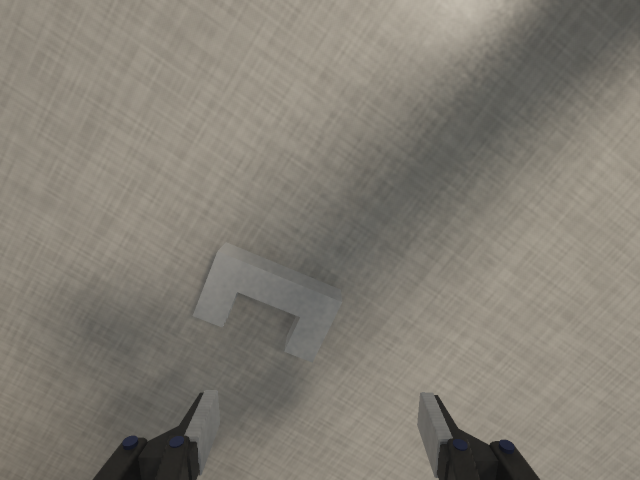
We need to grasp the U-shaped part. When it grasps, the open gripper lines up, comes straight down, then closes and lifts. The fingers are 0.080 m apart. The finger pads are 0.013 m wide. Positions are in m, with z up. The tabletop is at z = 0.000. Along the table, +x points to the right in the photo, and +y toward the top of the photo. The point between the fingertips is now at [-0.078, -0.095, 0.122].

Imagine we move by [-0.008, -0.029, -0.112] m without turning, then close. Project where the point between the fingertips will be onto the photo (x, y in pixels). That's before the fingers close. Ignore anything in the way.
[308, 333]

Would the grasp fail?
No

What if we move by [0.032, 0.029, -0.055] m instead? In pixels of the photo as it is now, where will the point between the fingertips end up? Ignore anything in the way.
[379, 288]

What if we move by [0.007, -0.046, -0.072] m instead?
[331, 390]

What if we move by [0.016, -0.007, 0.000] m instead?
[358, 422]

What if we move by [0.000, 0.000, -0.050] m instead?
[319, 342]

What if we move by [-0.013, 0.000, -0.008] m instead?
[288, 394]

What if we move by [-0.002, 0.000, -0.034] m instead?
[315, 359]

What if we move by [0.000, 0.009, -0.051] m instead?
[319, 326]
